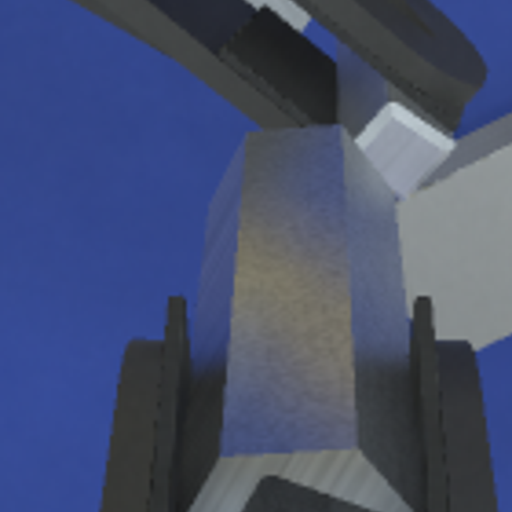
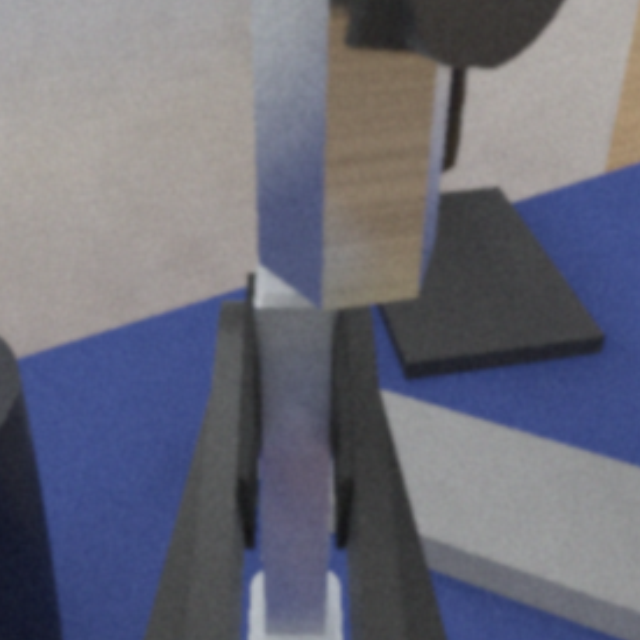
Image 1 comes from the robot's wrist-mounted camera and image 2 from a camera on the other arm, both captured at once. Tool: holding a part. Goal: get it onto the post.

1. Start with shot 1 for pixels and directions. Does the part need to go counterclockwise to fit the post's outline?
No
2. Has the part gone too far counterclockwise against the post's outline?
Yes
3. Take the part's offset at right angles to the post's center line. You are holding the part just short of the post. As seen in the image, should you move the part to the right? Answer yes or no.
Yes
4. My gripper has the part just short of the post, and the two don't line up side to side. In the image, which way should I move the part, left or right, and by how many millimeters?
Right, 10.6 mm
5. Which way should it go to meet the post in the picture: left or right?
Right
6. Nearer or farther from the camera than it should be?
nearer
